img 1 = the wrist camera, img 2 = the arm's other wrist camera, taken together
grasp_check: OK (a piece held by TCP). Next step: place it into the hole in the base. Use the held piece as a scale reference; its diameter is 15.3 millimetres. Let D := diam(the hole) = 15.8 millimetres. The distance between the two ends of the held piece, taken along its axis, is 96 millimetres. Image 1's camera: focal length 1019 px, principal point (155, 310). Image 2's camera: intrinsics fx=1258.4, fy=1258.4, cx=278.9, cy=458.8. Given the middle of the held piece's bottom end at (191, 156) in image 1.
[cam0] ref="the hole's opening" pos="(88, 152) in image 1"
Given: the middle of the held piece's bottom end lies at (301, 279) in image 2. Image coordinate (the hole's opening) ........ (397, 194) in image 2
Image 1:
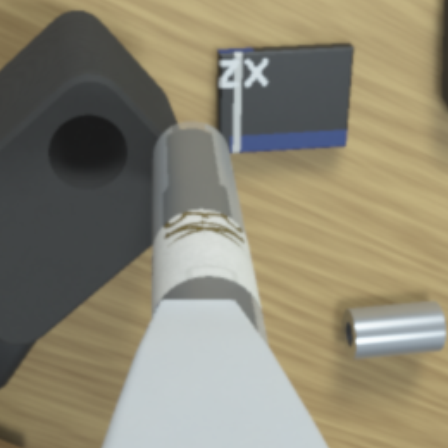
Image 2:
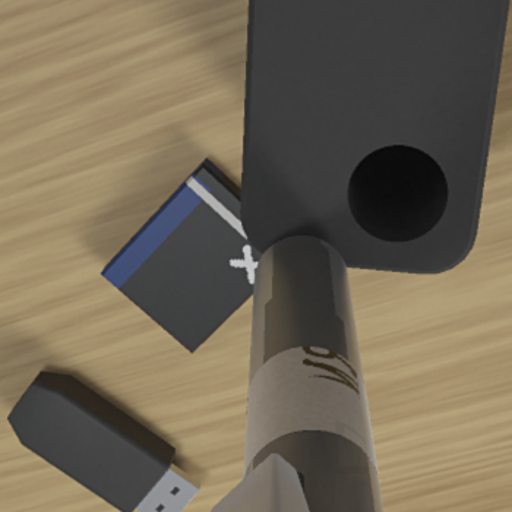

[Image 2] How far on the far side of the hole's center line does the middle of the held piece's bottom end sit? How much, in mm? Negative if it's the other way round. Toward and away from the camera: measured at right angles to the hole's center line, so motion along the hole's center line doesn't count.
16.0
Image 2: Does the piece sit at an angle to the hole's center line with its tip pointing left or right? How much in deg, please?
6 degrees left
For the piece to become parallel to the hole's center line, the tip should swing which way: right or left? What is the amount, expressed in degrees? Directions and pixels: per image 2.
6 degrees right
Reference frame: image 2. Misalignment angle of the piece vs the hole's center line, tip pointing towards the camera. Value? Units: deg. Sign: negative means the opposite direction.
-4
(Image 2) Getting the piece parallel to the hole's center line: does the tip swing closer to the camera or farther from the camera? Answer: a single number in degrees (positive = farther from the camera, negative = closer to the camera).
-4
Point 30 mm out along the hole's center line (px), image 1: (97, 214)
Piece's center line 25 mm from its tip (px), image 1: (195, 202)
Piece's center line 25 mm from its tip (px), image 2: (303, 335)
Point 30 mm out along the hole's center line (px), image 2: (391, 264)
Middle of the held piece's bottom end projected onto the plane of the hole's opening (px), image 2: (302, 274)
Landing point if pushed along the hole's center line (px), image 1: (189, 153)
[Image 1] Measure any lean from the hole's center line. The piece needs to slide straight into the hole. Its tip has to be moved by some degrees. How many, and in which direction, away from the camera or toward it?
4 degrees, toward the camera.
